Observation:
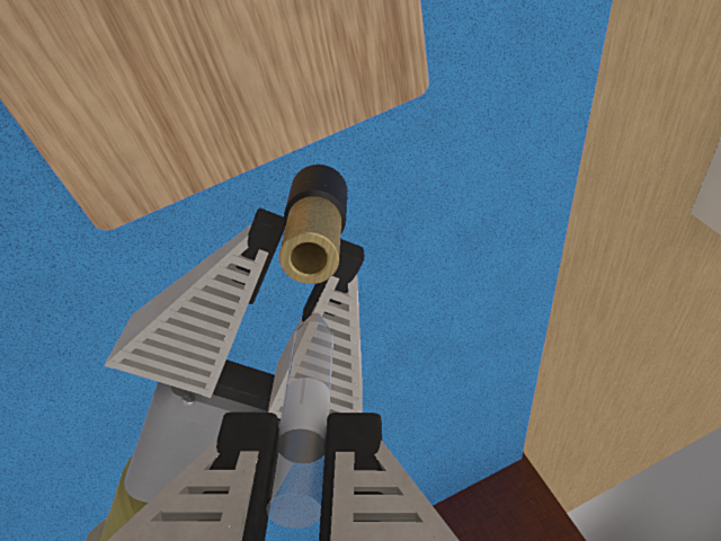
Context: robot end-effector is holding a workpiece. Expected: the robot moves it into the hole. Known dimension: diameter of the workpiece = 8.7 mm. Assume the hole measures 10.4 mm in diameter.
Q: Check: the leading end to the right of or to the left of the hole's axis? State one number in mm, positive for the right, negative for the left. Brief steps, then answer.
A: Leading end at (316, 316), hole at (308, 259)
Gap along the axis ≈ 31.3 mm
Pushed straight in, it lands at (323, 249)
Its miss has a component of 13.7 px to the right
Scale that way ≈ 3.6 px/mm
Offset = 13.7 / 3.6 = 3.8 mm
So: 3.8
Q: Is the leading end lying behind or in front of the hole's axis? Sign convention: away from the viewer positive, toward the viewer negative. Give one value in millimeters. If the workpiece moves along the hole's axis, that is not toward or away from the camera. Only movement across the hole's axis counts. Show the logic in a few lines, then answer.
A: Leading end at (316, 316), hole at (308, 259)
Gap along the axis ≈ 31.3 mm
Pushed straight in, it lands at (323, 249)
Its miss has a component of 11.5 px toward the viewer
Scale that way ≈ 3.1 px/mm
Offset = 11.5 / 3.1 = 3.7 mm
So: -3.7
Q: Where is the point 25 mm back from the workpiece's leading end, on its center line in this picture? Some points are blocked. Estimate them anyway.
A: (307, 392)
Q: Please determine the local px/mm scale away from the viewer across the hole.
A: 3.1
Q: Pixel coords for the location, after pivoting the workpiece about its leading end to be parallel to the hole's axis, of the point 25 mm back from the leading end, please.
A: (307, 392)
